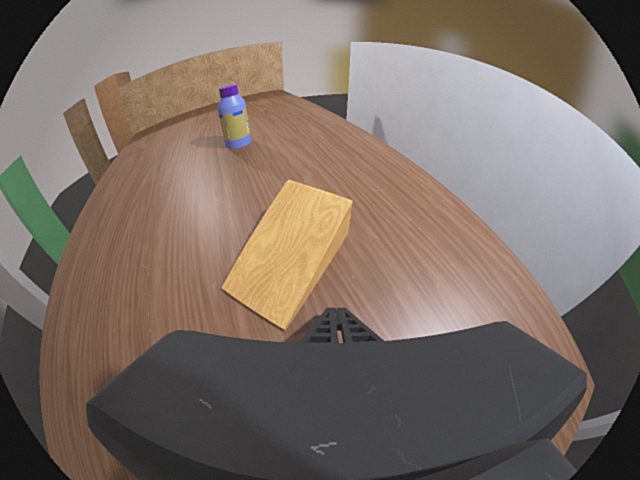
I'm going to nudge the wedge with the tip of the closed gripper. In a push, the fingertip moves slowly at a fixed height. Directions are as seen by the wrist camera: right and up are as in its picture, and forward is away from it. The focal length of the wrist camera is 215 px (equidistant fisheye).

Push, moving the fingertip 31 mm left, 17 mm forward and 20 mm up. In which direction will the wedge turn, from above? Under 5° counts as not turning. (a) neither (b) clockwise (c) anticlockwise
b
